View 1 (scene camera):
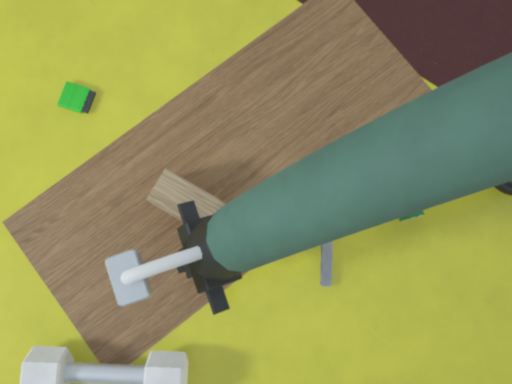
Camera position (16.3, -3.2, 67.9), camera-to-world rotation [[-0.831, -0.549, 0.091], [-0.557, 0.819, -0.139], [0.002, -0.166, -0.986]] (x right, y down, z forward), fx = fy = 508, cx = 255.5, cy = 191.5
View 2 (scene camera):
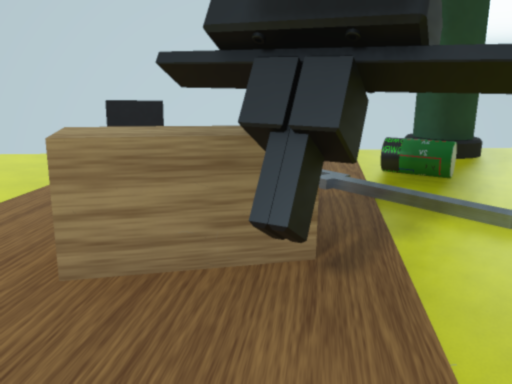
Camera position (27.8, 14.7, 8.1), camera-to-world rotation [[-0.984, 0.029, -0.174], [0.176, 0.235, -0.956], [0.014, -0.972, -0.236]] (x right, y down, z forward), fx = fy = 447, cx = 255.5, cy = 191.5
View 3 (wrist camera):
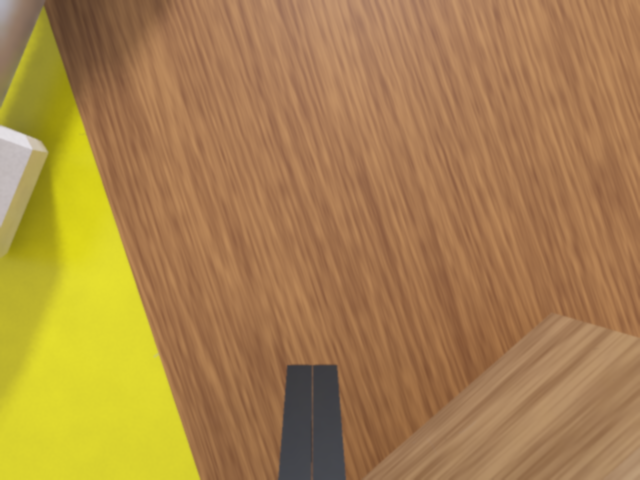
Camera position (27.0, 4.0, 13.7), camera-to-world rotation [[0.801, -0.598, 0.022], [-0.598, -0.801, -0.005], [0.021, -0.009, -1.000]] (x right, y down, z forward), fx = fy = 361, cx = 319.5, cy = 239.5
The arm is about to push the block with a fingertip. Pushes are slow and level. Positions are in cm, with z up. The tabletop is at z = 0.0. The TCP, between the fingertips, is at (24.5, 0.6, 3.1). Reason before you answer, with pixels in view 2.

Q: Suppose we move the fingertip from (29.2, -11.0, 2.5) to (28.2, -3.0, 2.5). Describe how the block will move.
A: Center of mass: (189, 193)
Path: (153, 182) to (168, 224)
Looking along the push, its line passes 1.3 cm right of the center of mass.
Pushing on the right turns it counterclockwise.
Answer: It slides, and turns counterclockwise by about 35° (seen from above).
